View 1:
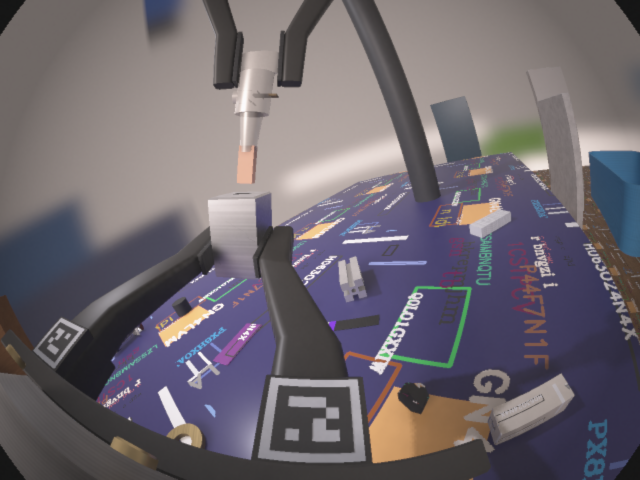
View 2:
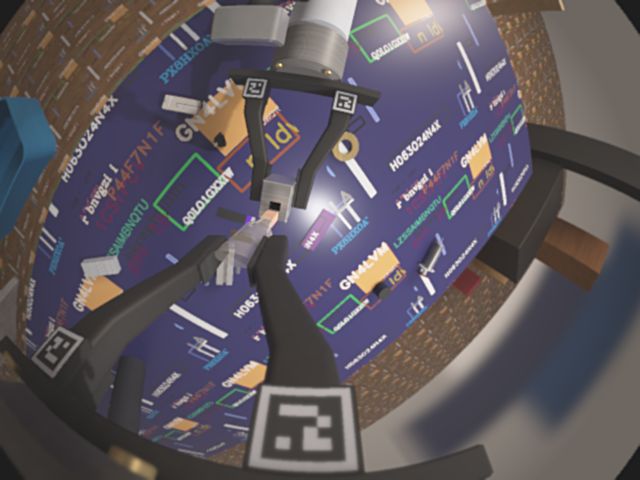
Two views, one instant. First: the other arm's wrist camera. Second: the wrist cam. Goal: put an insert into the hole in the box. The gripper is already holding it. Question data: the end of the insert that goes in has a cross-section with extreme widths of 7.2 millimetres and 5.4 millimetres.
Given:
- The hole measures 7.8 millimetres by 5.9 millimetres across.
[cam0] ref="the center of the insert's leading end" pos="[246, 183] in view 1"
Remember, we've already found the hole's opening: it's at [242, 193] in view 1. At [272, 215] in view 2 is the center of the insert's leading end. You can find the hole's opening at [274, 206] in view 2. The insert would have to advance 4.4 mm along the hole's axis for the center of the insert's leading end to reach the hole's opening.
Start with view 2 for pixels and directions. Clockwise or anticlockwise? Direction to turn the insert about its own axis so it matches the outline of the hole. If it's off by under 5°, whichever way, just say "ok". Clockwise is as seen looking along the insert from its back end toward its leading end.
ok
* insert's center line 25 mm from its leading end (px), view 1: [250, 129]
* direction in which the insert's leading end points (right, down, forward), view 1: [-0.09, 0.96, 0.28]
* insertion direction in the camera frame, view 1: [-0.02, 0.96, 0.28]
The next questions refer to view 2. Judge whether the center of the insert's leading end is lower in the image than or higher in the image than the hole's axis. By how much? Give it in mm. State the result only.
lower, 5 mm
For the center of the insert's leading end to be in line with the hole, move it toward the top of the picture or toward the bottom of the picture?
up
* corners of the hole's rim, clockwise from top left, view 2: [269, 200], [281, 202], [279, 211], [268, 209]
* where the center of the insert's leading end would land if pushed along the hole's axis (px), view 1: [246, 192]
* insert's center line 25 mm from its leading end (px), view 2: [261, 227]
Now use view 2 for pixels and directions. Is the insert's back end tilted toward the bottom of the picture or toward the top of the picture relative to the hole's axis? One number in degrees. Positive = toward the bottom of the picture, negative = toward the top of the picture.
-1
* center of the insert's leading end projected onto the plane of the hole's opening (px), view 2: [273, 213]
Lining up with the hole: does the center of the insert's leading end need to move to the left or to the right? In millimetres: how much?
right, 1 mm
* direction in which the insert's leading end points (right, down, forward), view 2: [0.07, -0.38, 0.92]
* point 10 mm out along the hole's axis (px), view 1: [242, 171]
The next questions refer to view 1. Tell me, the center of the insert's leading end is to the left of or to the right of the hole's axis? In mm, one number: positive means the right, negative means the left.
2
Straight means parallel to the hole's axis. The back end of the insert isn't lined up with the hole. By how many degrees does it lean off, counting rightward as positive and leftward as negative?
+4°
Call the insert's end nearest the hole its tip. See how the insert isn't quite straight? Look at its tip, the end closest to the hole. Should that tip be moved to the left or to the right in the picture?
Right
